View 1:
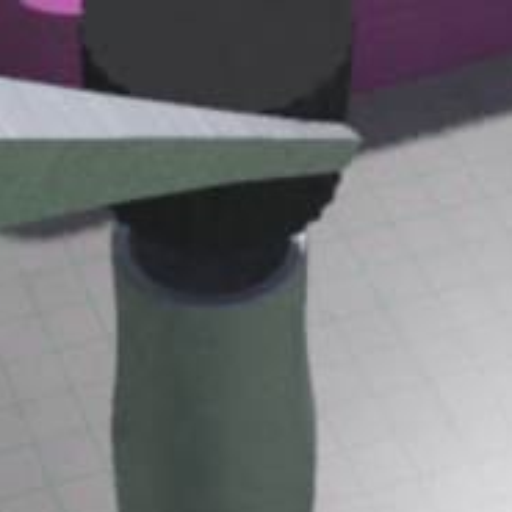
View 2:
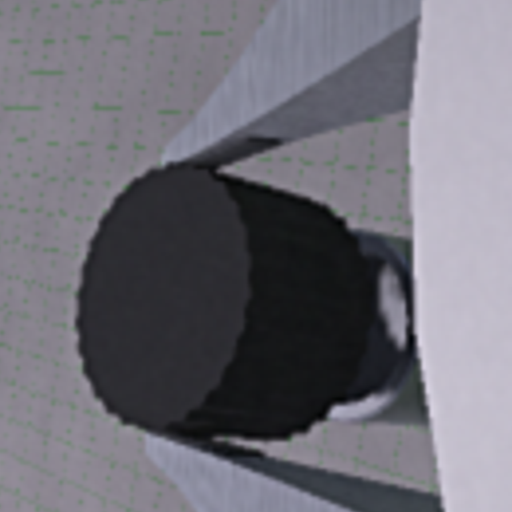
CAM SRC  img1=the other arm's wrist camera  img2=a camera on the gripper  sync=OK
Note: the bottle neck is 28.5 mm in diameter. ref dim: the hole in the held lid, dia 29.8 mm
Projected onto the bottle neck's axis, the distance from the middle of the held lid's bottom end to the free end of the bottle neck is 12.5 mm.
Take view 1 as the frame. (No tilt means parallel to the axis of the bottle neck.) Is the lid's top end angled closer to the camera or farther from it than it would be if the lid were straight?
It's angled closer to the camera.
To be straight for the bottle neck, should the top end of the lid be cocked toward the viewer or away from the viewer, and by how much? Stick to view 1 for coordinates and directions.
Away from the viewer, 3°
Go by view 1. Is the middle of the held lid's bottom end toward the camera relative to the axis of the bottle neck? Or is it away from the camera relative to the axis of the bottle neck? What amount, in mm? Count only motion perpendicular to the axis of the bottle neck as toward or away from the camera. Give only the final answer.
0.6 mm away
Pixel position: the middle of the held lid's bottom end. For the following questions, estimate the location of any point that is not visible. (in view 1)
[215, 162]
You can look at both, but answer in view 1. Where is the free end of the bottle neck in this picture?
[209, 237]
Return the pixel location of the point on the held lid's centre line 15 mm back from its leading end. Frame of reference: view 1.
[216, 70]
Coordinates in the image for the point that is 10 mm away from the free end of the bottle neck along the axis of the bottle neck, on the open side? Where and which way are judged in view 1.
[208, 180]
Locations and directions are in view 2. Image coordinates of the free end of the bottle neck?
[344, 325]
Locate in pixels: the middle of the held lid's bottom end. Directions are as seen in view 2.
[278, 318]
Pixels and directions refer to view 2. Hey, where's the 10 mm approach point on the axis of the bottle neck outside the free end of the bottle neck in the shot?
[297, 319]
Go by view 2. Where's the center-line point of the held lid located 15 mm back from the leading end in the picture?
[199, 302]
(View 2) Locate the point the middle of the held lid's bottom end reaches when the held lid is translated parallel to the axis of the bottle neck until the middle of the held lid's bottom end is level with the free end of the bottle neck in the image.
[338, 324]
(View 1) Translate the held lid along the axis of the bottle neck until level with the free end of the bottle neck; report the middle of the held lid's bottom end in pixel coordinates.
[217, 235]
